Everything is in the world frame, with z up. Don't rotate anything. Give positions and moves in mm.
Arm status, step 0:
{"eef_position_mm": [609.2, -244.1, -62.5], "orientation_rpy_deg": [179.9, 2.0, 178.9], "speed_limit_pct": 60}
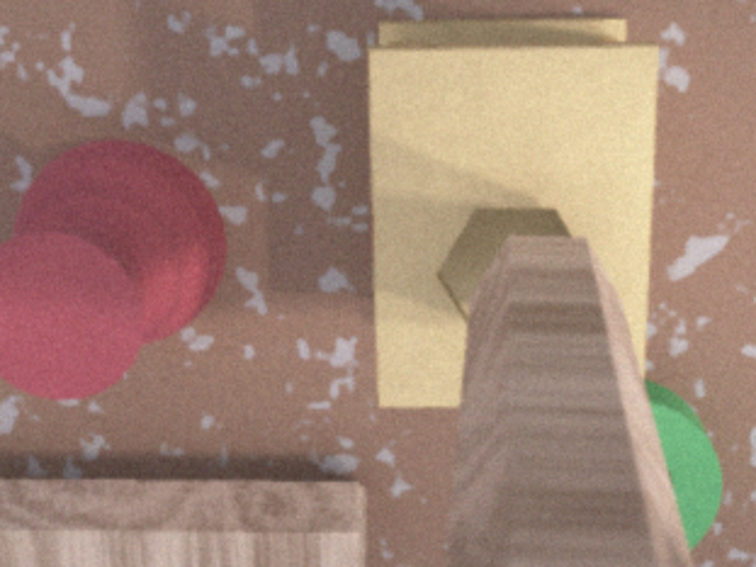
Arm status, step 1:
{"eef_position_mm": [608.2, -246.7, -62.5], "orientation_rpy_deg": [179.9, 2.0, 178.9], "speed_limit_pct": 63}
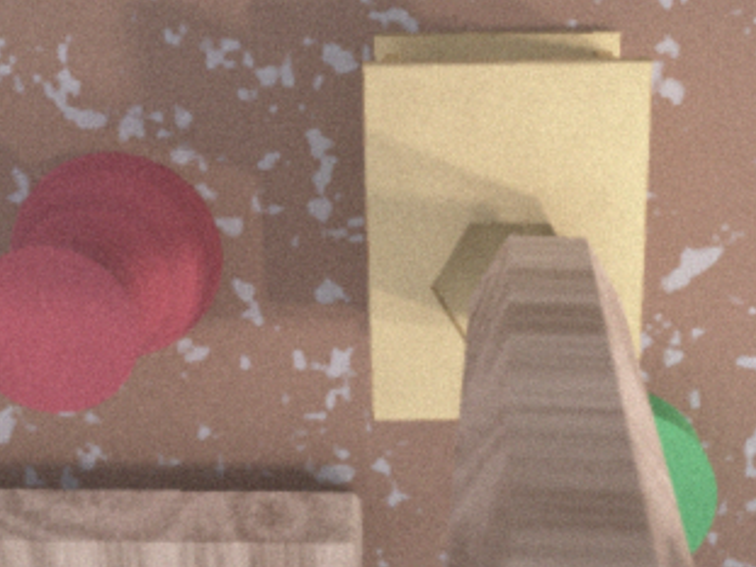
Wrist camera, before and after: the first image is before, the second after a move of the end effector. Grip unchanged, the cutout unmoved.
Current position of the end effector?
[608.2, -246.7, -62.5]
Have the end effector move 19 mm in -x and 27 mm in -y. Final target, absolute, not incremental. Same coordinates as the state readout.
[589.2, -273.7, -62.5]
